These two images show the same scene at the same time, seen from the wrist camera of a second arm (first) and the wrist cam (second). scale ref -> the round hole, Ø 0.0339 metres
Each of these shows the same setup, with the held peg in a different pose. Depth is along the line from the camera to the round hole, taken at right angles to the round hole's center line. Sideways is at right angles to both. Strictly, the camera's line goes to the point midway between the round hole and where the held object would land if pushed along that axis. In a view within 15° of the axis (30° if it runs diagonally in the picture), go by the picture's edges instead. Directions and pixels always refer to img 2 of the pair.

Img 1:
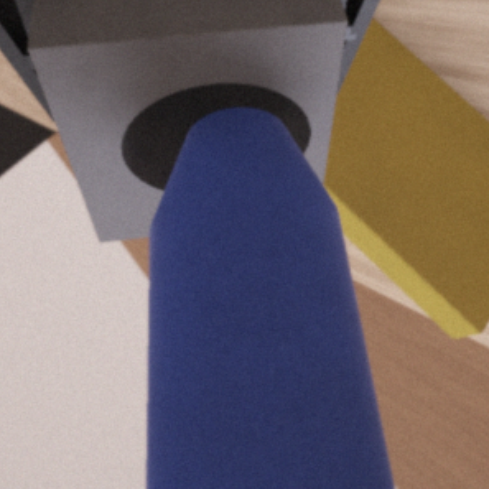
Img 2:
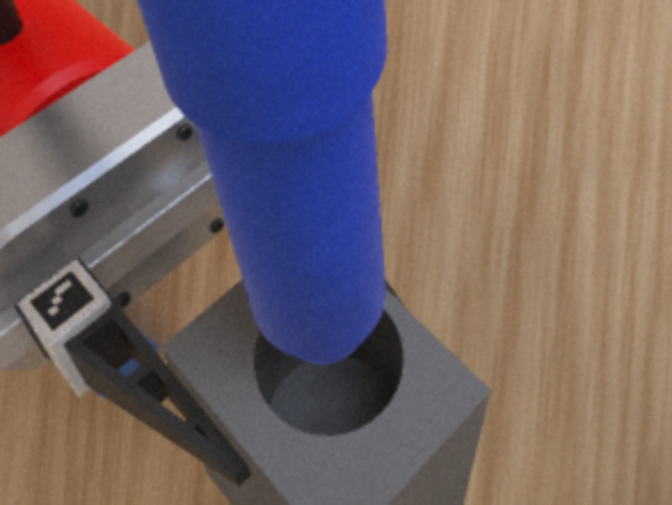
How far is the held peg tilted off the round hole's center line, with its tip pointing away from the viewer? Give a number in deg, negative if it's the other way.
0
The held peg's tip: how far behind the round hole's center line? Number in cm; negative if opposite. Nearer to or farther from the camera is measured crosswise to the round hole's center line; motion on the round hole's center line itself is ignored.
0.6
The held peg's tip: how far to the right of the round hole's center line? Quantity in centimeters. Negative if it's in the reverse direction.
0.0
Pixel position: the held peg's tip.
(324, 326)
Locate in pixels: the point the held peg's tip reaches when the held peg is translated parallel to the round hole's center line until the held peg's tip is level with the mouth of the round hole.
(324, 331)
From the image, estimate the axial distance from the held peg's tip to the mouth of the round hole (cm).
0.3 cm

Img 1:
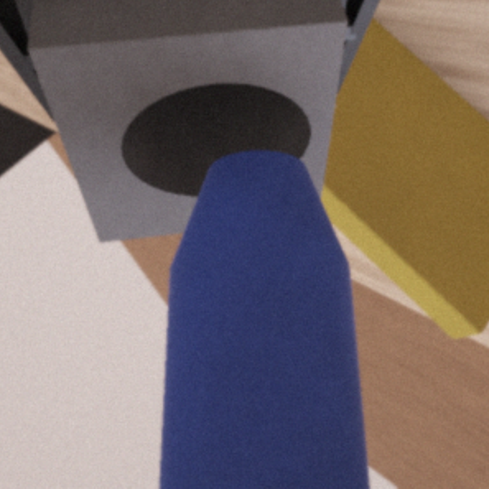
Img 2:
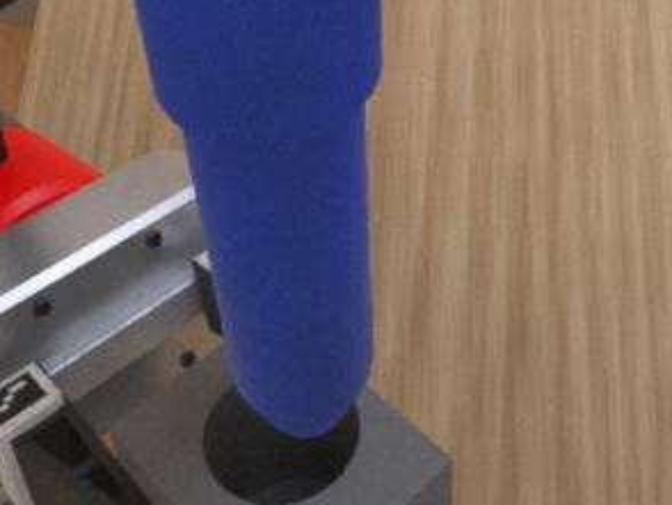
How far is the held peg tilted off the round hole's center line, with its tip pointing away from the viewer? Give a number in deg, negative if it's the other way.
11
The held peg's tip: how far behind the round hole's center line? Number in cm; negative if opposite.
0.2
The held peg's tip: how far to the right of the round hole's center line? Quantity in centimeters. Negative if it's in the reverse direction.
0.6
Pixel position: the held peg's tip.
(307, 396)
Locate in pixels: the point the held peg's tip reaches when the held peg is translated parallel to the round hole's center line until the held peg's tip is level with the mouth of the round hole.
(309, 414)
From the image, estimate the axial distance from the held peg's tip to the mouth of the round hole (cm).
0.6 cm

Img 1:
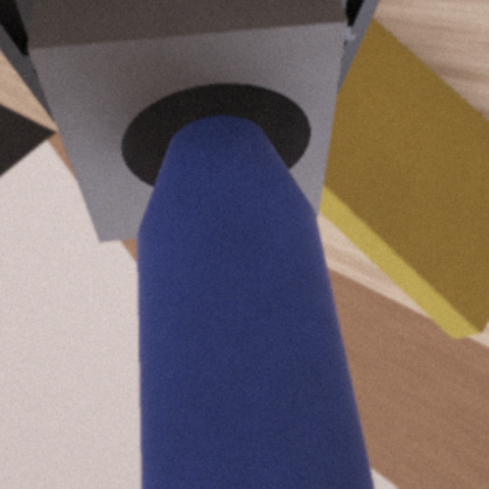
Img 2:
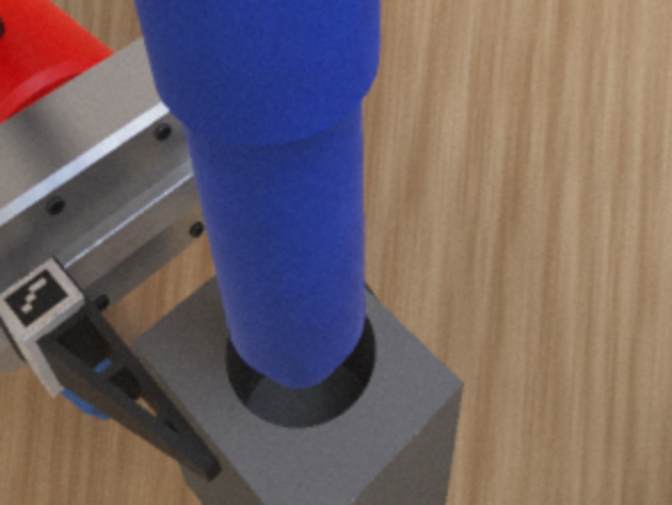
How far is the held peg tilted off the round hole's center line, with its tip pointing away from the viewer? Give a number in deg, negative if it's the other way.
0
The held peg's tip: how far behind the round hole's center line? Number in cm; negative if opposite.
0.0
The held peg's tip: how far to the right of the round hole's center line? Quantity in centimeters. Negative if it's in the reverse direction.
0.0
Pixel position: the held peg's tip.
(300, 349)
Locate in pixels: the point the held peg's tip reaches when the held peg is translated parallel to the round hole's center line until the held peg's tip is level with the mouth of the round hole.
(300, 349)
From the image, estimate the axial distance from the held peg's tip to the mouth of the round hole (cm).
0.0 cm

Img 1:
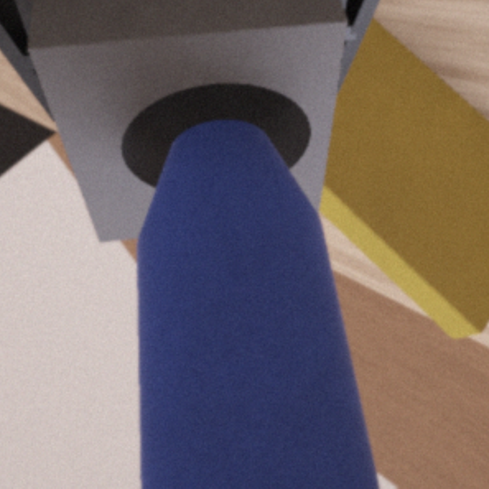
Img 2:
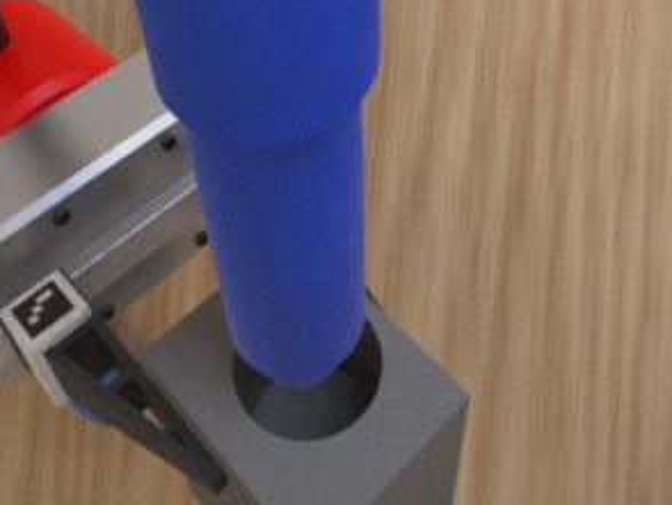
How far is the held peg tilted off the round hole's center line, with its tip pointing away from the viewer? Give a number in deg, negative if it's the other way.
0
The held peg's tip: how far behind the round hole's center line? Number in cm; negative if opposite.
0.2
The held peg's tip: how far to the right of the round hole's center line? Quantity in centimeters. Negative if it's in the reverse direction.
-0.1
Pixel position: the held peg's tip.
(301, 348)
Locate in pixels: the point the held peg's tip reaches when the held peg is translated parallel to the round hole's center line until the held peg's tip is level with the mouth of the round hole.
(301, 354)
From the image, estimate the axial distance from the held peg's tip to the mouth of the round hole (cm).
0.3 cm

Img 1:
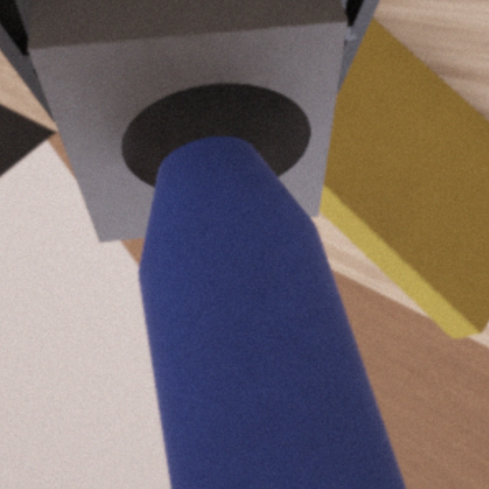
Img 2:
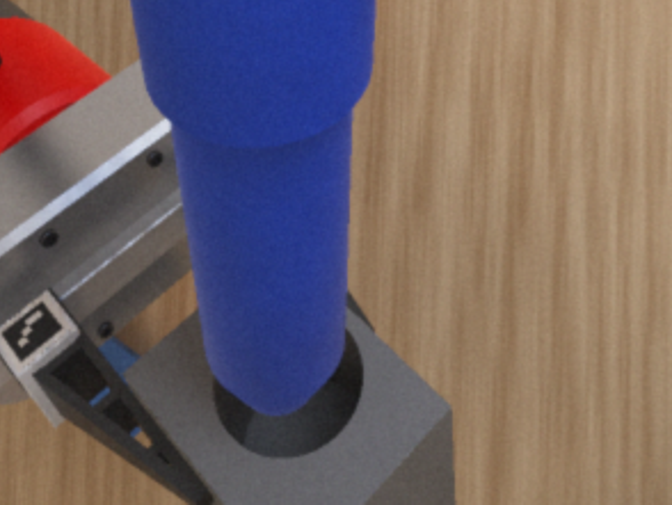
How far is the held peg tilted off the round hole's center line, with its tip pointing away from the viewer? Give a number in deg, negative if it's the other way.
-1
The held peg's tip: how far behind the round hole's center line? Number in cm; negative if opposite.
-0.1
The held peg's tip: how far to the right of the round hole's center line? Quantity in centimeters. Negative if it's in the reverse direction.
-0.2
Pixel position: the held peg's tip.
(277, 375)
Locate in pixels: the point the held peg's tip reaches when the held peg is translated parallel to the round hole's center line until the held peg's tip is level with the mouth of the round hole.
(280, 383)
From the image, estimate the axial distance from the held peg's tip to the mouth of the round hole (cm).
0.4 cm

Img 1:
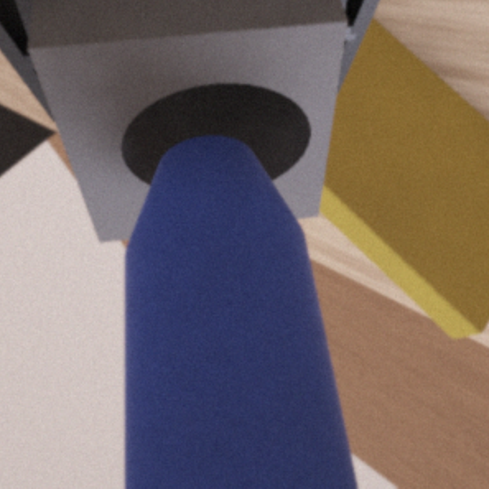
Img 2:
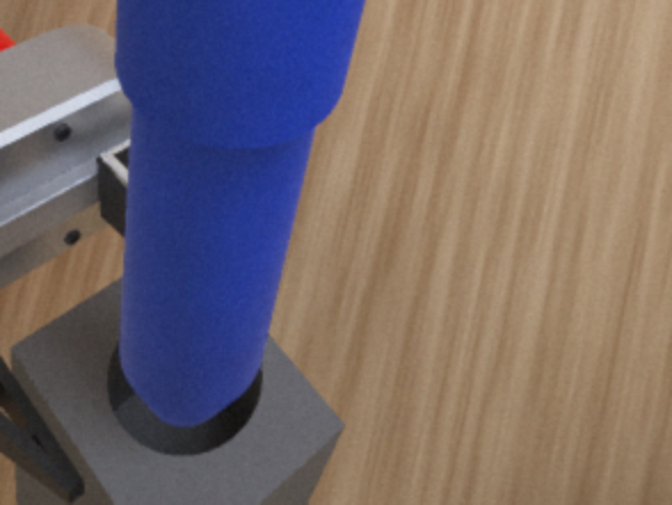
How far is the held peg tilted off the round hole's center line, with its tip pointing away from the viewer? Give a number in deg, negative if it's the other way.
-2
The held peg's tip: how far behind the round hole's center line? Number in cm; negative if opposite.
-0.3
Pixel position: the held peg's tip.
(186, 385)
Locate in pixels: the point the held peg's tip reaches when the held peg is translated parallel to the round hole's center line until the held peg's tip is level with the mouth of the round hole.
(185, 390)
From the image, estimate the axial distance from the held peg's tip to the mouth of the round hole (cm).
0.2 cm
